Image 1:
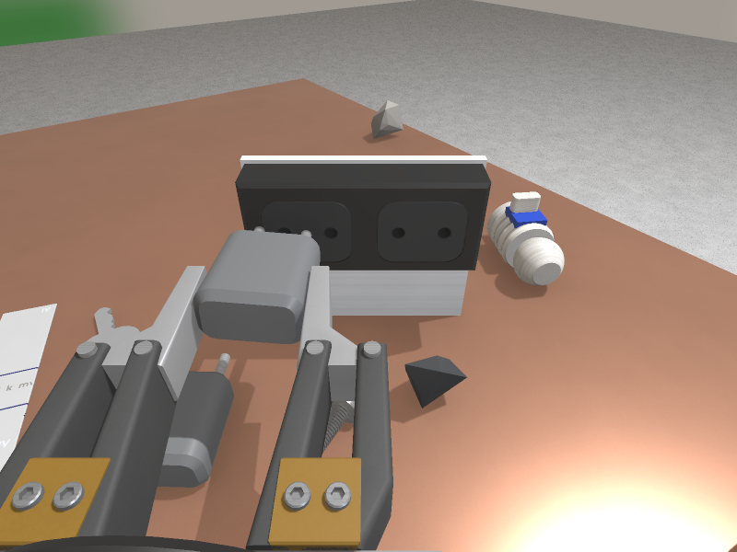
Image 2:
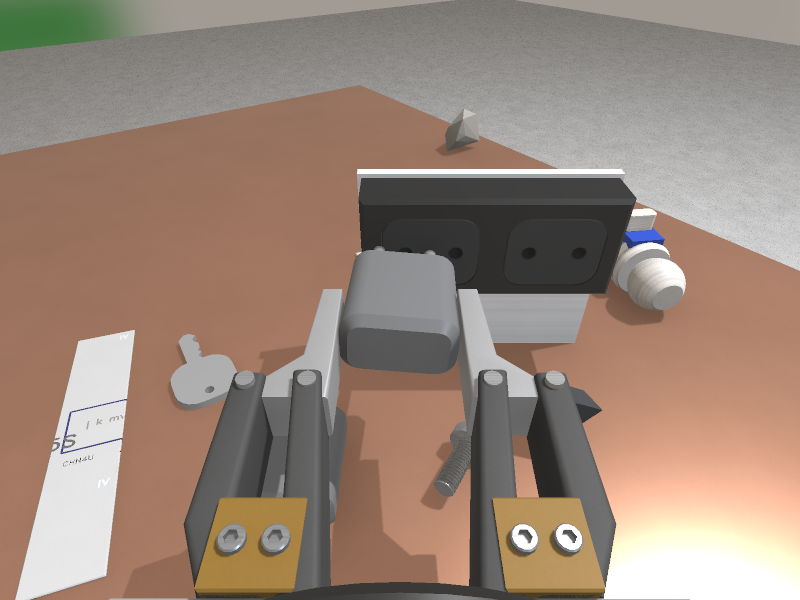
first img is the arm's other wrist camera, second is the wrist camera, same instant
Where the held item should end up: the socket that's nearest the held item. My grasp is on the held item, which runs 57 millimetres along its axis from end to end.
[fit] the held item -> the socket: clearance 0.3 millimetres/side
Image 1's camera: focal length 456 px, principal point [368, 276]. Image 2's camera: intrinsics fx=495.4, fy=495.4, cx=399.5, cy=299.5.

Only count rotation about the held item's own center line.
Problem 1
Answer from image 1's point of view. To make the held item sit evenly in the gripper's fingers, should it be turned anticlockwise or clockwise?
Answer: anticlockwise
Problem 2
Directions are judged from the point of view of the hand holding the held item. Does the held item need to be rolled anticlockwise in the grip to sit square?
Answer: yes
